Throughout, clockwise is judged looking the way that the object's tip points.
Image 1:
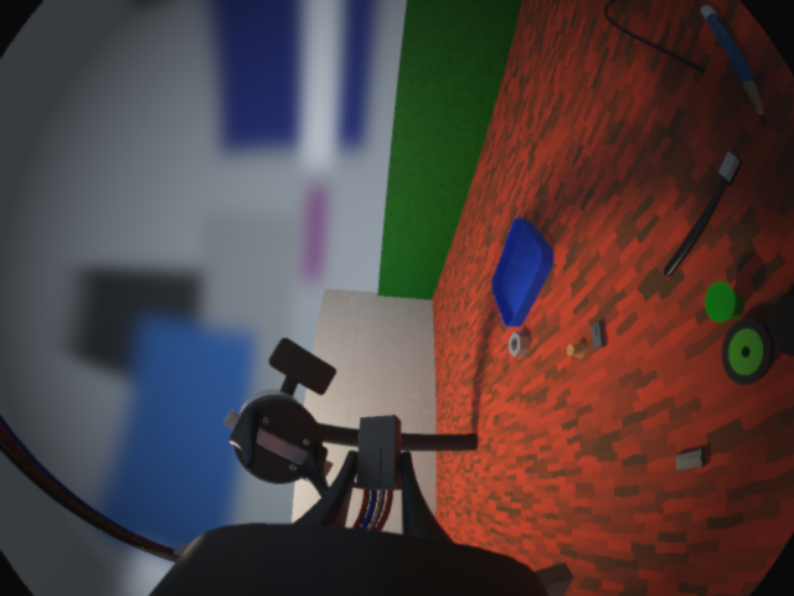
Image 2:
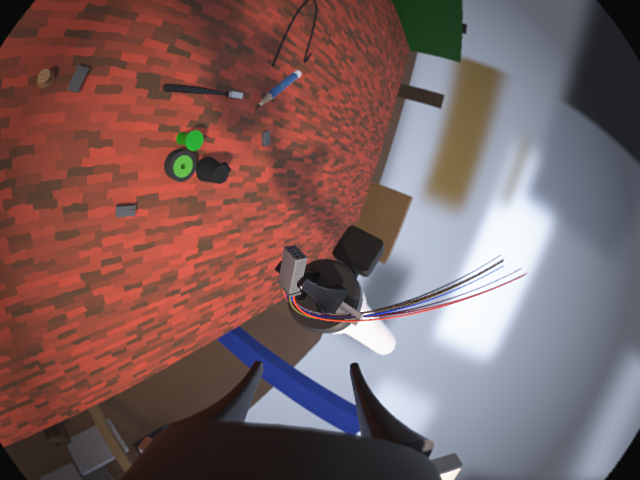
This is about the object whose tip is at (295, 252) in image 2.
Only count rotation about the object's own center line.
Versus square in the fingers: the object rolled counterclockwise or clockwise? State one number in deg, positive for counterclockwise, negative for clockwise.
16
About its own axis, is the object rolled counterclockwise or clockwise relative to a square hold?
counterclockwise
